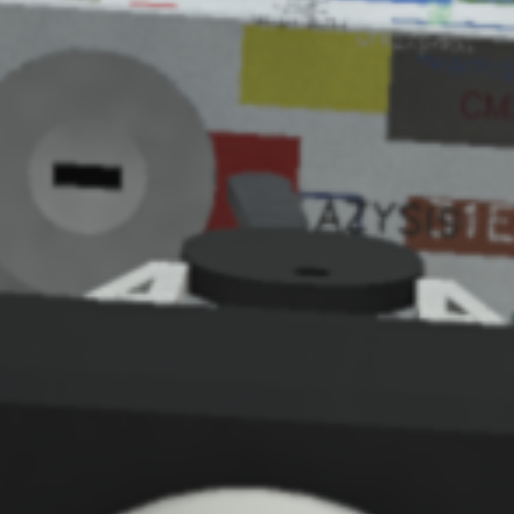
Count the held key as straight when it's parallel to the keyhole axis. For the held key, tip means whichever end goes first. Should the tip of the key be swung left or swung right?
It should be swung right.
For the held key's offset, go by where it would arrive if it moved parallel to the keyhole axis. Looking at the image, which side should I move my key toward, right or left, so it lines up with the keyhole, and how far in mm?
Left, 20.0 mm
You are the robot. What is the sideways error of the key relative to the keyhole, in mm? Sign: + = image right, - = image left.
+20.0 mm
